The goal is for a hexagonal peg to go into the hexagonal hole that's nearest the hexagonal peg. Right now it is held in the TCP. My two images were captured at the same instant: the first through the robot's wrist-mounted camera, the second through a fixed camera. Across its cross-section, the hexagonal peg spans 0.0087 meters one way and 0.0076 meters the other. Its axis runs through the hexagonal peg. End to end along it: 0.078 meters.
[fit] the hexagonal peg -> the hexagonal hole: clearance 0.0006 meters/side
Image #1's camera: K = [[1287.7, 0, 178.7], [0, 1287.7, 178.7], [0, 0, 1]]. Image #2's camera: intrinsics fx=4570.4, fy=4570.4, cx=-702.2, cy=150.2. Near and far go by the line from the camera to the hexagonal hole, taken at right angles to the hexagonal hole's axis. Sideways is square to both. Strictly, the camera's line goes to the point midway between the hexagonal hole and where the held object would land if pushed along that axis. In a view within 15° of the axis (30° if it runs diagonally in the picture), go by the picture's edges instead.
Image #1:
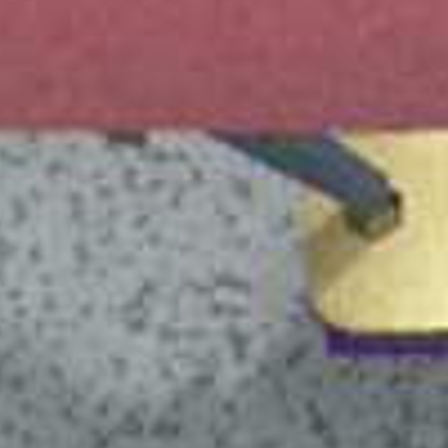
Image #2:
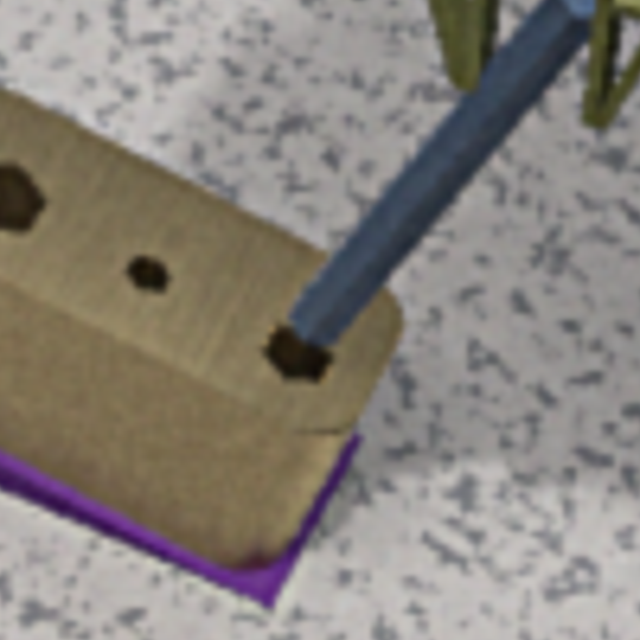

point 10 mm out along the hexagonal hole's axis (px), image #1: [365, 200]
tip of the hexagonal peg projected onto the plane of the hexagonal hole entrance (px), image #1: [372, 200]
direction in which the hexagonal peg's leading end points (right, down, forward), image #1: [0.39, 0.16, 0.91]

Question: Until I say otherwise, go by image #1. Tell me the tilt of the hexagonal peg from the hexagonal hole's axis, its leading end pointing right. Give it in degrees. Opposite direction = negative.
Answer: 8
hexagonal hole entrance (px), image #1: [373, 210]

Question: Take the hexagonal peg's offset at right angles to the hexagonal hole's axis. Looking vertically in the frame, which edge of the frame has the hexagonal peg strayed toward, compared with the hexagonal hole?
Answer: The top edge
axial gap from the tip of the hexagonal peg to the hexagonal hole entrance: 9.6 mm
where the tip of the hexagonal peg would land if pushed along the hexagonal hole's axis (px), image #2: [294, 361]
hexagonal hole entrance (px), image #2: [298, 353]
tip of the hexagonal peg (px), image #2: [315, 321]
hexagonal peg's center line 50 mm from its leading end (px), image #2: [481, 119]
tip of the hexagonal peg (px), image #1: [365, 190]
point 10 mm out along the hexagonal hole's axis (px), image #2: [320, 311]
